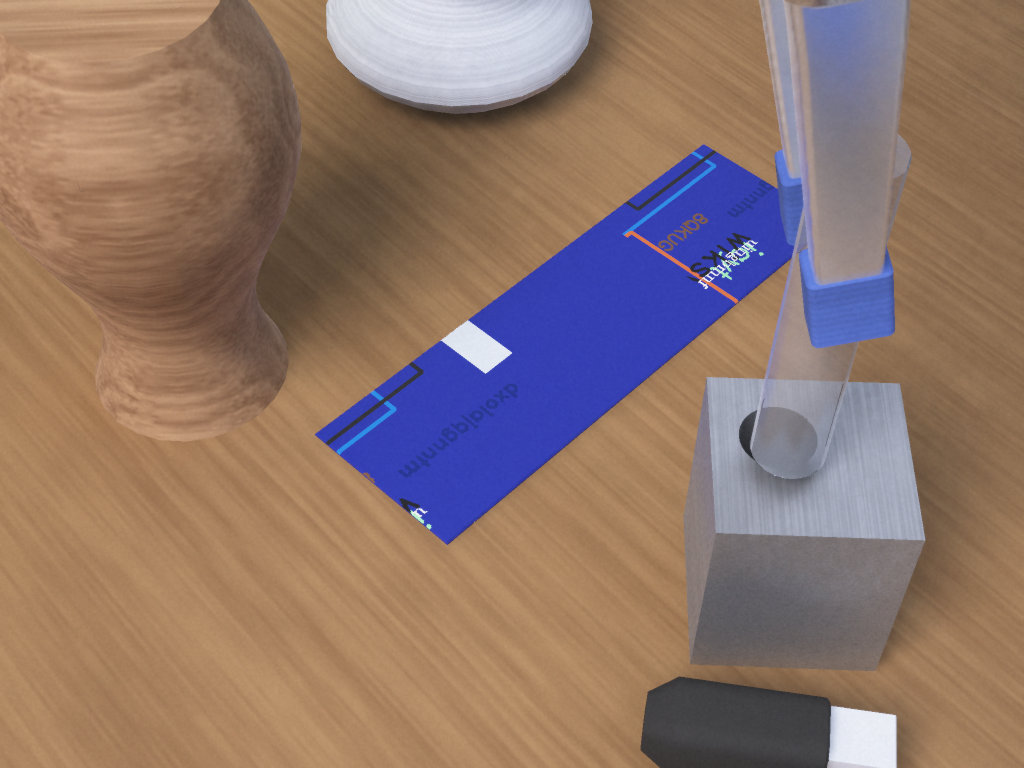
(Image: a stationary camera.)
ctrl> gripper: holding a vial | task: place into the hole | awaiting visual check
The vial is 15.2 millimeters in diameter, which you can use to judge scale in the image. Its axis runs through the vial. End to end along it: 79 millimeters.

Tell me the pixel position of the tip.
(787, 451)
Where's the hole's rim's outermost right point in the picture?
(817, 446)
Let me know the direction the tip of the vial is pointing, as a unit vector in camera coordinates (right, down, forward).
[-0.02, 0.65, 0.76]
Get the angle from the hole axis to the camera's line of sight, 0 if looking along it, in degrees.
39.2
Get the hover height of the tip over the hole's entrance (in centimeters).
0.3
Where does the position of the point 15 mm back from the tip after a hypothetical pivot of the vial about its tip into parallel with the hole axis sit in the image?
(798, 404)
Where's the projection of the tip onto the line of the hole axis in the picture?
(780, 429)
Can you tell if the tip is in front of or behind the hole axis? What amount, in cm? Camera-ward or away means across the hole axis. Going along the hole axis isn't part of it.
0.5 cm in front
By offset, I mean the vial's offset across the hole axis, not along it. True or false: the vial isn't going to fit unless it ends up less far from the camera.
False
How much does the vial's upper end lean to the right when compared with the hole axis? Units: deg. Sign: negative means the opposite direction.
0.4
